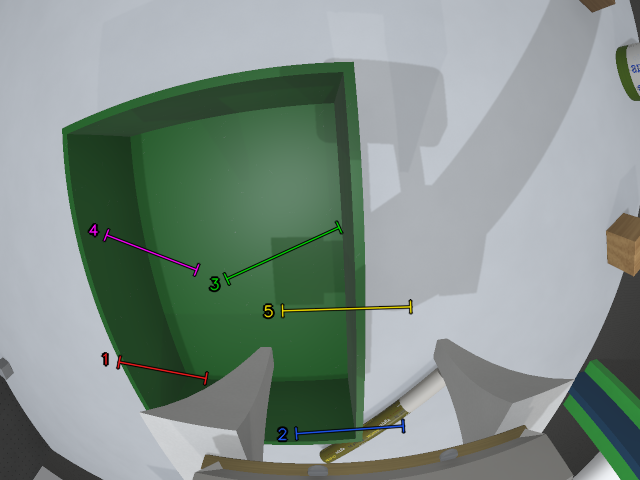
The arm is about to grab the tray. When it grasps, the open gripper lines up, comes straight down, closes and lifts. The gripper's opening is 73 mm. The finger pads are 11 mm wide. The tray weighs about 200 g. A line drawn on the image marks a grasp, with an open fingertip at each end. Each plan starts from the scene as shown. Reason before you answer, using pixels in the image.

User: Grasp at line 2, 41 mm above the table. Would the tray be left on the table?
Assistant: Open fingertips: (296, 433) and (403, 426)
Way in: clear.
Between the pads: nothing. They close 6 mm to the side of it.
Answer: Yes

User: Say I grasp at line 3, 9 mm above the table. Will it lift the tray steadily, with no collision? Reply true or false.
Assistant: Open fingertips: (226, 278) and (339, 227)
Way in: a finger hits the tray at (354, 267).
Answer: false
